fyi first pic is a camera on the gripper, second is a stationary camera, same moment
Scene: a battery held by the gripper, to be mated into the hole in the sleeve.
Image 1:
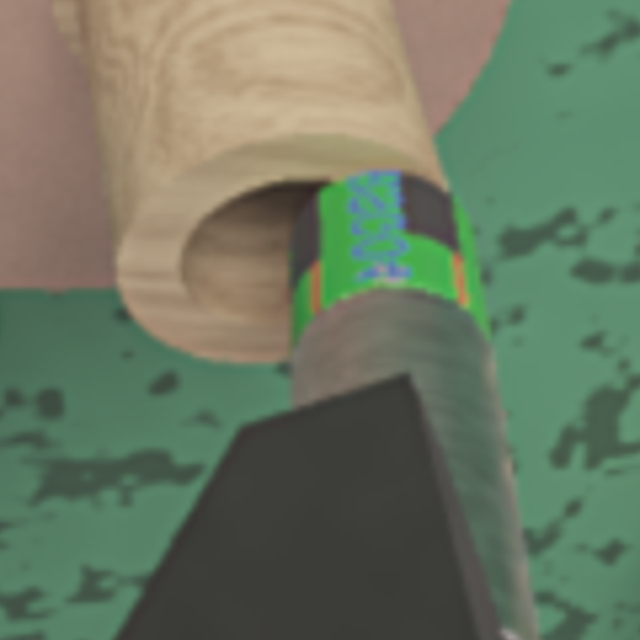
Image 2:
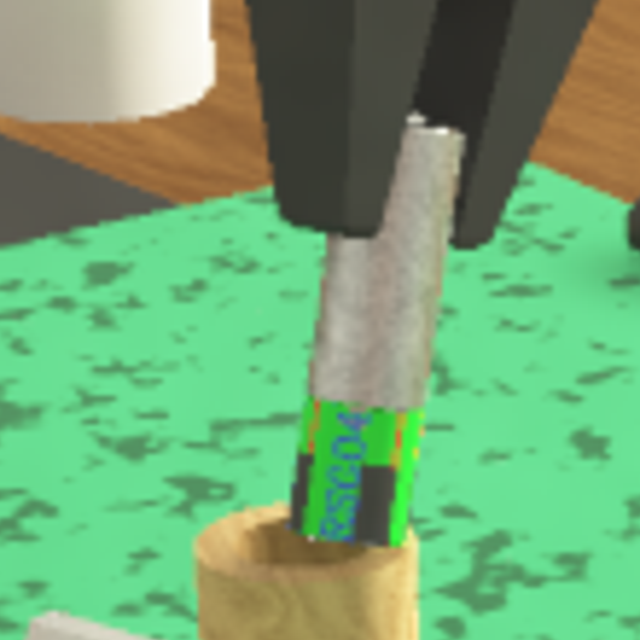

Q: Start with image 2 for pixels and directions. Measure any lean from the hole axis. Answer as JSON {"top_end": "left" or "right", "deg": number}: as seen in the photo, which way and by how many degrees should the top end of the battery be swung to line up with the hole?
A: {"top_end": "left", "deg": 10.7}
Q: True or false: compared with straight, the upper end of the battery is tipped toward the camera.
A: False
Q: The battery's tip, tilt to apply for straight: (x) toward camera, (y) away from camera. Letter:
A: y
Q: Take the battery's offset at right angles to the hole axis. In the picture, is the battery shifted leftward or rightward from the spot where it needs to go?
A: It's shifted rightward.
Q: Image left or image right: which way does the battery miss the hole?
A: Image right
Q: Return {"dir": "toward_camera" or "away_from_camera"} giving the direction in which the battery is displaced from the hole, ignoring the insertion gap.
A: {"dir": "toward_camera"}
